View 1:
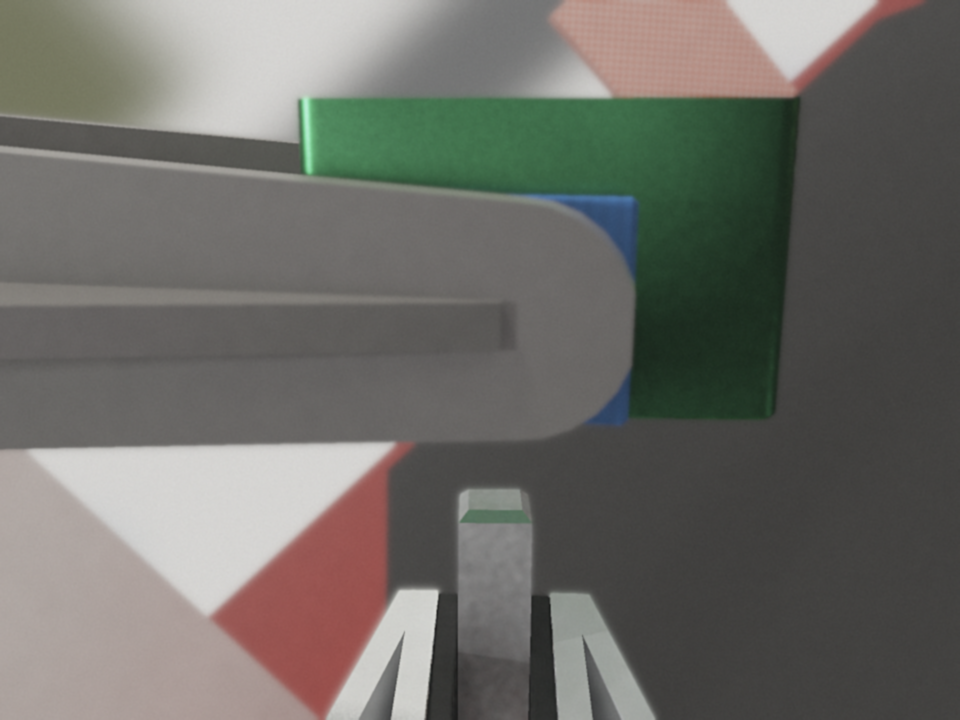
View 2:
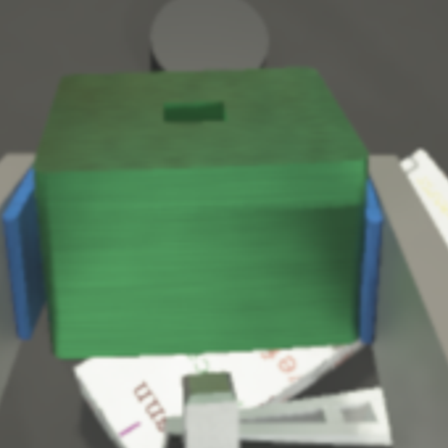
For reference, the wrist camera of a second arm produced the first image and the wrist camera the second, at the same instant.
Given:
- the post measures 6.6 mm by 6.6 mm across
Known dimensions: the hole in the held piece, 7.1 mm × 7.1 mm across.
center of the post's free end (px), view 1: [494, 499]
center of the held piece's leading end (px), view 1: [537, 360]
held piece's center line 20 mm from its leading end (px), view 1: [541, 127]
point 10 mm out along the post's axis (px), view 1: [495, 394]
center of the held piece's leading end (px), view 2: [199, 280]
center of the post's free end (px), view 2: [208, 382]
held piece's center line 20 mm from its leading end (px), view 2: [195, 128]
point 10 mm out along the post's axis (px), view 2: [207, 315]
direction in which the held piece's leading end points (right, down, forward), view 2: [0.00, 0.97, 0.26]
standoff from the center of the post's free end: 13 mm
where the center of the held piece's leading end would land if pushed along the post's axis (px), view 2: [201, 366]
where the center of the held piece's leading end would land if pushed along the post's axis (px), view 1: [534, 497]
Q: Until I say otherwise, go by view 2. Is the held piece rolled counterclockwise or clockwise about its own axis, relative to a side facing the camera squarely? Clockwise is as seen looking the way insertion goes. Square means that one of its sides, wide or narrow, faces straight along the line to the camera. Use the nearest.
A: counterclockwise
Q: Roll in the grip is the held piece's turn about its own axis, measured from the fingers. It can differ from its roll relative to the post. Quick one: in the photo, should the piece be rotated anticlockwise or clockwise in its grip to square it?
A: It should be rotated clockwise in its grip.
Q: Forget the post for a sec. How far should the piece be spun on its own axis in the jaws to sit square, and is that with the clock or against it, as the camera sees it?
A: 5.9 degrees with the clock
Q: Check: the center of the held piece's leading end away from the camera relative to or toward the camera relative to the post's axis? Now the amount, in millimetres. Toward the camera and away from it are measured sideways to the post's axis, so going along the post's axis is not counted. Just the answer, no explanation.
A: away, 4 mm
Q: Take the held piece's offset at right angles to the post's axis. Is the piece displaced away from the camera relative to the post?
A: Yes
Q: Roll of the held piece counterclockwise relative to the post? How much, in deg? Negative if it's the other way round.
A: -2.8
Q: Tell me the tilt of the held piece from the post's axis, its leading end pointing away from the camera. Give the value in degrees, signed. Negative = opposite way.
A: 0.4
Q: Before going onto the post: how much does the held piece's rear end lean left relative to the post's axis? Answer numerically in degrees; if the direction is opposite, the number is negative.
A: 0.2
